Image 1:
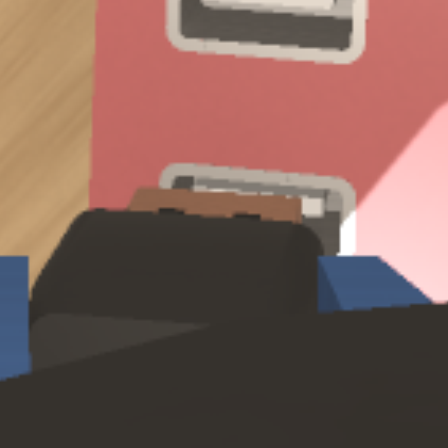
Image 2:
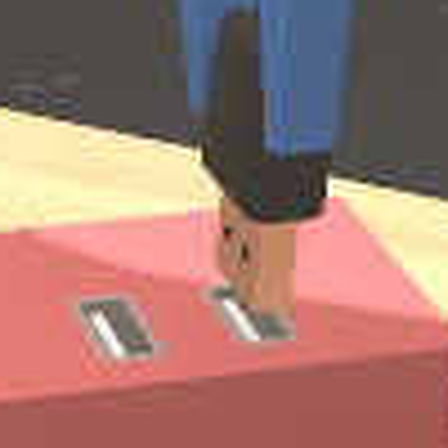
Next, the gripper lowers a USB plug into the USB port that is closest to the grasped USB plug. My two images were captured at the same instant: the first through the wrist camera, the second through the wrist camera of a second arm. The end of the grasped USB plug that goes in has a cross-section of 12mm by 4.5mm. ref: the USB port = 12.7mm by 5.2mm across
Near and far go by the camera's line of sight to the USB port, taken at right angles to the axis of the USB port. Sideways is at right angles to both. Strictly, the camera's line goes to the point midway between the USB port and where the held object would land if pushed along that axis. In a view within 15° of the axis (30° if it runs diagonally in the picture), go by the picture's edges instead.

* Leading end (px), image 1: (218, 220)
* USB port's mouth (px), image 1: (255, 216)
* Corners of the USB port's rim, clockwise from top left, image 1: (172, 174), (343, 190), (339, 259), (169, 241)
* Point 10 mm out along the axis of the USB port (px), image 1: (239, 257)
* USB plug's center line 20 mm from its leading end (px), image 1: (177, 320)
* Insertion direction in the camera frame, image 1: [0.22, -0.12, 0.97]
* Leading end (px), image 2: (251, 288)
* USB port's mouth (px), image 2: (248, 312)
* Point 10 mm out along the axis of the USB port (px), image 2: (254, 232)
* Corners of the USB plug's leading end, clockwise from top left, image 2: (213, 265), (250, 261), (291, 311), (252, 315)
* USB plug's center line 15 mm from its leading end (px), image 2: (263, 164)
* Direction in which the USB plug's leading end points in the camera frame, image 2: [-0.06, 0.92, 0.40]
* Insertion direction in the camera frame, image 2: [-0.03, 0.91, 0.40]
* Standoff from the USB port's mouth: 4 mm
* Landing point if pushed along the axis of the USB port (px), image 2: (249, 322)
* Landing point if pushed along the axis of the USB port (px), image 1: (226, 203)
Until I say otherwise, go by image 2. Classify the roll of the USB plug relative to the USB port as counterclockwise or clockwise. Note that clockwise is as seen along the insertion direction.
Counterclockwise
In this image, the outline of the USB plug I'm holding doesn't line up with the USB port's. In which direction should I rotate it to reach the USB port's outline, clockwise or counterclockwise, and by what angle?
Clockwise, 2°.
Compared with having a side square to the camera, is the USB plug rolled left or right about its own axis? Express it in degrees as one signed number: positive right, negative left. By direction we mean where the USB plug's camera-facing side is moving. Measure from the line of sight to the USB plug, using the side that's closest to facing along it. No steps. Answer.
24
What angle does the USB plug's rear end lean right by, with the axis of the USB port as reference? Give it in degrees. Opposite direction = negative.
2
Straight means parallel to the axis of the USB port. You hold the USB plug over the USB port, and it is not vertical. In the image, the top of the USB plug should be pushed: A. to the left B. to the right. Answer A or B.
A
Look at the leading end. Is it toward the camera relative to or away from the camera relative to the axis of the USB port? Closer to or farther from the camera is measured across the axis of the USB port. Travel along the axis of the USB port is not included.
Toward
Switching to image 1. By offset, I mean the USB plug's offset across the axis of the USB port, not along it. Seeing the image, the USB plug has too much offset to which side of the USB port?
The left
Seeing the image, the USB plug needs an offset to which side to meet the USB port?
The right
